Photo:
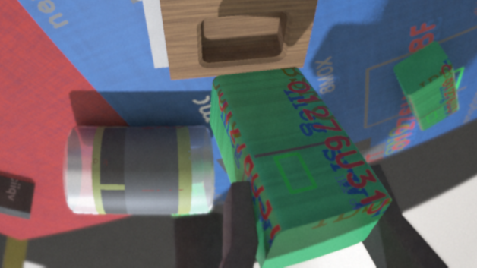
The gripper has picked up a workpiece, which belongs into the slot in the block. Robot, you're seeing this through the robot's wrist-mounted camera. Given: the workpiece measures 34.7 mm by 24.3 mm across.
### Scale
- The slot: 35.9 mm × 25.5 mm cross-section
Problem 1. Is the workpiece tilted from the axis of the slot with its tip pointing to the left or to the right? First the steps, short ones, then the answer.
Tip at (254, 97)
50 mm back along its center line: (309, 201)
If it were straight, that would be at (281, 222)
The difference has a component of 30.6 px to the right
At about 3.37 px/mm, that's 30.6 / 3.37 = 9.1 mm
Its tail end leans asin(9.1 / 50) = 10° that way, so its tip points to the left
Answer: left
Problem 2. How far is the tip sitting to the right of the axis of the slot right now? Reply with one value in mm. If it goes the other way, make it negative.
-1.4
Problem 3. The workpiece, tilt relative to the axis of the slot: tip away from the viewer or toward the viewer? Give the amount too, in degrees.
away, 11°
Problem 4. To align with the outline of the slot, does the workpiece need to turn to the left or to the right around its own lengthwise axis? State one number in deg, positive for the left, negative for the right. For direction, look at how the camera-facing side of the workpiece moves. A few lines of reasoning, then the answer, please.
Across its tip, its midline runs from (210, 102) to (295, 91)
Matched to the slot, that would run from (210, 106) to (295, 88)
So it's rolled about 6° to the right
Answer: +6
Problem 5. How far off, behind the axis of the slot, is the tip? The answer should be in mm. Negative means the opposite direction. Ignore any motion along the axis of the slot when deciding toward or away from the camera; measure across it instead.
+6.2
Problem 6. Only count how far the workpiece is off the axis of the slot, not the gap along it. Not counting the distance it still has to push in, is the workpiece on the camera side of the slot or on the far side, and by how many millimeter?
On the far side, 6.2 mm.
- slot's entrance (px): (244, 41)
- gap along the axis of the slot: 24.5 mm
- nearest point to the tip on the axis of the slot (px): (256, 86)
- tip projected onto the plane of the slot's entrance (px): (243, 52)
